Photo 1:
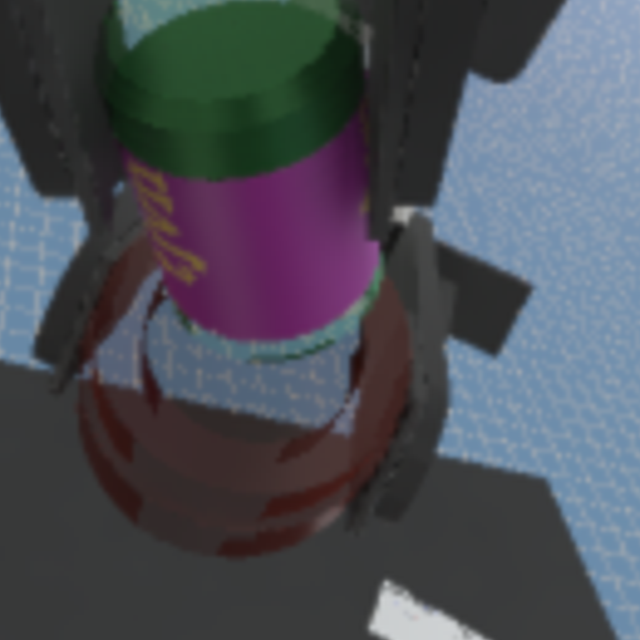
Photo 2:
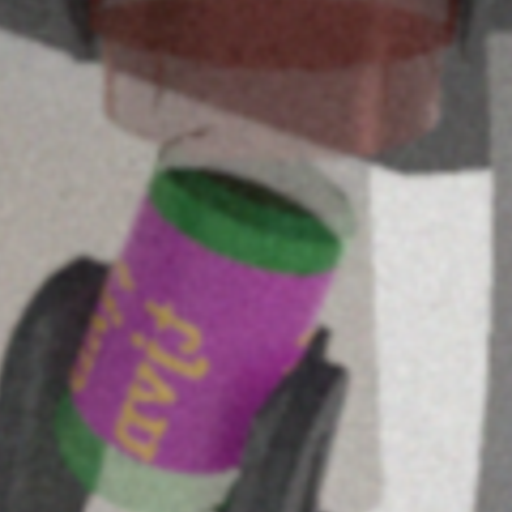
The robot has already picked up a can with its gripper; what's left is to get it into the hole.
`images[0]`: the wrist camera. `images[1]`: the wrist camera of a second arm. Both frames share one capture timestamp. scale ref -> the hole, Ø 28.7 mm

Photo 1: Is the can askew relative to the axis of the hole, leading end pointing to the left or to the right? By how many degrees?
right, 19 degrees
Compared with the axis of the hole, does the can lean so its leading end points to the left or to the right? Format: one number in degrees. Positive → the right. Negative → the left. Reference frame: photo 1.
19
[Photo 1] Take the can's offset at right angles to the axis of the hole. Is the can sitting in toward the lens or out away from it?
out
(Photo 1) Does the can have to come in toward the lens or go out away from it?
in
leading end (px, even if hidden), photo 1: [277, 280]
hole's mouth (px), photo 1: [257, 334]
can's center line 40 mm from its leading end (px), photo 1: [224, 32]
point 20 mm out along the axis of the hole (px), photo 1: [286, 258]
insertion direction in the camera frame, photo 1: [-0.19, 0.53, 0.82]
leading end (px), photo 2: [265, 171]
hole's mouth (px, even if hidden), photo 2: [272, 103]
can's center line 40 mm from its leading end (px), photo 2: [154, 442]
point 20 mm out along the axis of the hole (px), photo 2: [266, 251]
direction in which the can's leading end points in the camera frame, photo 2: [0.38, -0.91, -0.18]
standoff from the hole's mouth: 8 mm
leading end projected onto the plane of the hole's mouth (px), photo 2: [267, 113]
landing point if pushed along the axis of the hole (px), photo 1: [266, 307]
